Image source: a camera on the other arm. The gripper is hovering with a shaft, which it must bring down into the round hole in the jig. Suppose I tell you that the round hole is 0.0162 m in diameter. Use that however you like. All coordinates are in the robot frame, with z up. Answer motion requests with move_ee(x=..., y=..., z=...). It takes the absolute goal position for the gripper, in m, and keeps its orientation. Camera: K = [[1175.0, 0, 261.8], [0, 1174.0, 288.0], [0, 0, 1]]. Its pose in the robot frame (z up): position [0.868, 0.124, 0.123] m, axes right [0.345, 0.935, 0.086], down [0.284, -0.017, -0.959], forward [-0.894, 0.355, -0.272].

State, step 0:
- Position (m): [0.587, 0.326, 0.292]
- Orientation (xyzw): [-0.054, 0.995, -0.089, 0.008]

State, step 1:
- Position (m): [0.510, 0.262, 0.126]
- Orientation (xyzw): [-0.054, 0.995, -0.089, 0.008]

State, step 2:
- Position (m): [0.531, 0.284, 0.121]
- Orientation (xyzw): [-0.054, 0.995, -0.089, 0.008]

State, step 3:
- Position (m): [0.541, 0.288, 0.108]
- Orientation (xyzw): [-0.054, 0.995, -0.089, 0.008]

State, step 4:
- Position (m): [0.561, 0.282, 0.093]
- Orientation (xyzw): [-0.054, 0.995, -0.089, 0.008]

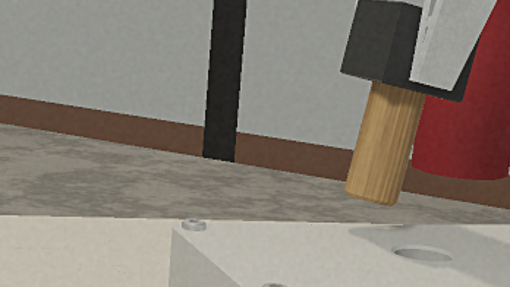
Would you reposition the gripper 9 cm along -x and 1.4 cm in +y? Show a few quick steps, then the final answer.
Now at [0.561, 0.282, 0.093]
Move by [-0.090, 0.014, 0.000]
x: 0.561 - 0.090 = 0.471
y: 0.282 + 0.014 = 0.296
z: 0.093 + 0.000 = 0.093
Answer: move_ee(x=0.471, y=0.296, z=0.093)

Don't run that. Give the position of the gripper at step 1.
[0.510, 0.262, 0.126]
